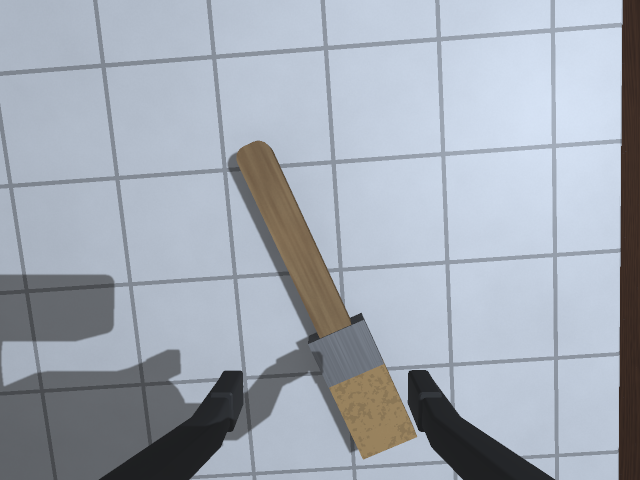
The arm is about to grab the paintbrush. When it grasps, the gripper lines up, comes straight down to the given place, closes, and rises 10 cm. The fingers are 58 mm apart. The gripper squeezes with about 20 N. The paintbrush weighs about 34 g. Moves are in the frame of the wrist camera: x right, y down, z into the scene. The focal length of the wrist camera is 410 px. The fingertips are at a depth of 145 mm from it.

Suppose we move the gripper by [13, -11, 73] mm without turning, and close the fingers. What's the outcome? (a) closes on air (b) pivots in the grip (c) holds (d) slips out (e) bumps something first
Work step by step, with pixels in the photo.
Open fingertips: [293, 317] and [402, 317]
Their height above the table: 6 mm
Way in: clear.
The fingers overlap it by 7 mm from their tips.
Width at the pads: 31 mm
Once gripped, the pads press on it about 10° from head-on.
Weight: about 34 g
Center of mass: [330, 318], 5 mm horizontally from the middle of where it's gripped
The pads can hold that.
Answer: c
